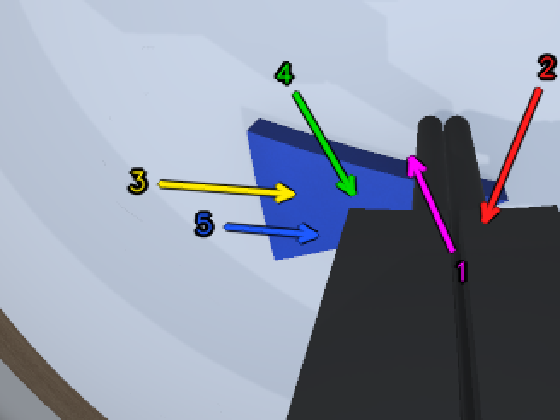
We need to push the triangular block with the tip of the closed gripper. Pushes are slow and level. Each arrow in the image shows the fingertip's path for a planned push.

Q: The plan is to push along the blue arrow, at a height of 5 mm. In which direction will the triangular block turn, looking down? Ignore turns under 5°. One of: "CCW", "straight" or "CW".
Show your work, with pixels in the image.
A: The push goes from (227, 227) to (314, 234).
In the image, it goes mostly right.
The center of mass is at (341, 196).
The push's line passes below the center of mass.
Pushing right, below the center of mass, turns it counterclockwise.
Answer: CCW
